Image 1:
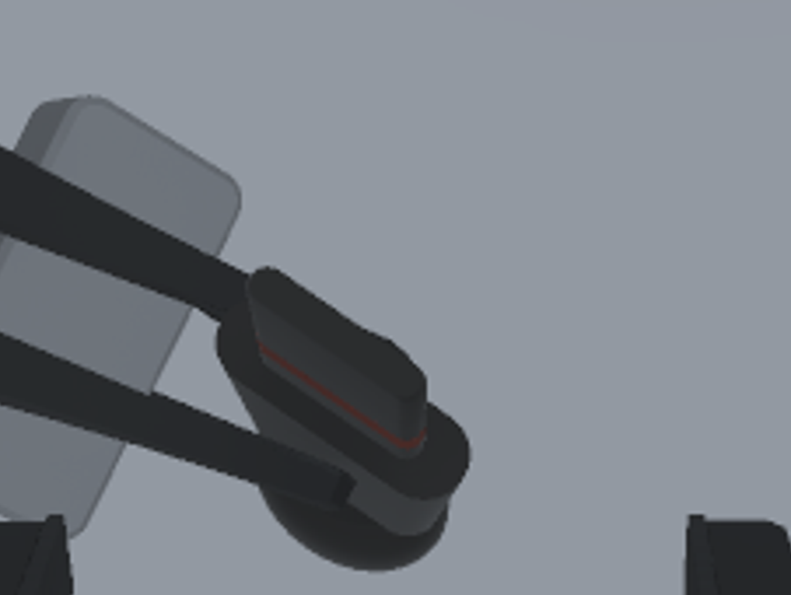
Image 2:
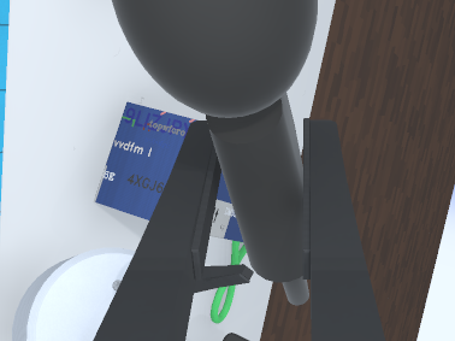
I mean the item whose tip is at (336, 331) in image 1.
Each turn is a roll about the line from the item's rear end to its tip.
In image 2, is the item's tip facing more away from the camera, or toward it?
Away
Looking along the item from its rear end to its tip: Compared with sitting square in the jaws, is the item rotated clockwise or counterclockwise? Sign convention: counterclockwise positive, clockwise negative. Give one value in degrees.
10
